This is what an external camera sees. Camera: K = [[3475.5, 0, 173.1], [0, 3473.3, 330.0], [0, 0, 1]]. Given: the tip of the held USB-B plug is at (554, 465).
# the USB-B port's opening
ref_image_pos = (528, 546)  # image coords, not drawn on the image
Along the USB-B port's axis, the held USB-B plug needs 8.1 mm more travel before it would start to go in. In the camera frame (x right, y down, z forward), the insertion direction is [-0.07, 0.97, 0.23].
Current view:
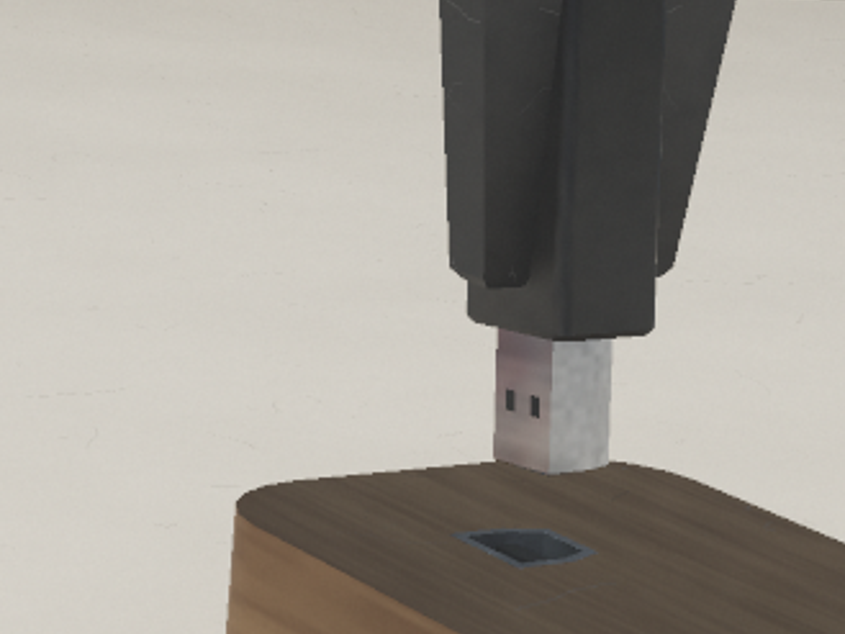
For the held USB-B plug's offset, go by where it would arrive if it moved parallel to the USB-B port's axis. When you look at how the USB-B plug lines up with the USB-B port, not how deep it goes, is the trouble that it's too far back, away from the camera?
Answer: No
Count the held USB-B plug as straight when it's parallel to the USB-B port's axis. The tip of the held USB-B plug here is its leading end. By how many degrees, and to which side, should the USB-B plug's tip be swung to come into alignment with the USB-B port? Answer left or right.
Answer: 3 degrees, left
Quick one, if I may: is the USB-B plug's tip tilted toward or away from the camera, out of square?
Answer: Toward
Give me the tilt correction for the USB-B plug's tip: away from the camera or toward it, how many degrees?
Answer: Away from the camera, 4°
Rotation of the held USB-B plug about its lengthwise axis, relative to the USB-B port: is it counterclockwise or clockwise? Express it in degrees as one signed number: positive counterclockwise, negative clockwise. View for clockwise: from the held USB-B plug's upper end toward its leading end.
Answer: 0
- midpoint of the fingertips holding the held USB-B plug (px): (561, 278)
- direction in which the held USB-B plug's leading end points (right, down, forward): [-0.02, 0.99, 0.15]
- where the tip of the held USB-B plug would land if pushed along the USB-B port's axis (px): (546, 555)
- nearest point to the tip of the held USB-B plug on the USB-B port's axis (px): (536, 456)
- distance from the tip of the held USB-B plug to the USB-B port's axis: 3 mm
